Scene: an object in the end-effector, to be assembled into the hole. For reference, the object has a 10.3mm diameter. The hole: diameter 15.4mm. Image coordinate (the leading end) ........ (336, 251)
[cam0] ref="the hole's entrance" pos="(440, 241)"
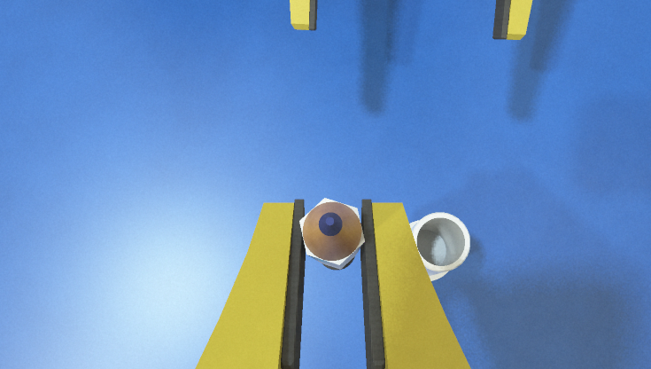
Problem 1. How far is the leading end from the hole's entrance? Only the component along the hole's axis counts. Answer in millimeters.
Can't tell exactly from nearly end-on: about 26 to 48 mm. A look from the side would help.
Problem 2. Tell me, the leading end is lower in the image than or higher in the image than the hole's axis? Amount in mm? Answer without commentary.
Lower, 5.2 mm
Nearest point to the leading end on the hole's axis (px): (457, 232)
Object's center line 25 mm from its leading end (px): (335, 247)
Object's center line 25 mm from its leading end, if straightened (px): (337, 243)
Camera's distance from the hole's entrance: 21.6 cm
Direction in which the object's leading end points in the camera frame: [0.01, 0.12, 0.99]
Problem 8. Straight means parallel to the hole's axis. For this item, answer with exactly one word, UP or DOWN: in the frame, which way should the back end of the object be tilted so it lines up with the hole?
UP
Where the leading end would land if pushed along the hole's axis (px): (336, 258)
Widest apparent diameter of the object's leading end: 31 px
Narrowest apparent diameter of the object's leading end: 30 px
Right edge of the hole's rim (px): (465, 241)
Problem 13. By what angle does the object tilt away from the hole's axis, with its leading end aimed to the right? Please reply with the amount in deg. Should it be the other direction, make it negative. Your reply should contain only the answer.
0.8
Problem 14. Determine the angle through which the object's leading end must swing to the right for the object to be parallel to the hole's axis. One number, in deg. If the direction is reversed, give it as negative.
-0.8
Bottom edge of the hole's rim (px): (441, 266)
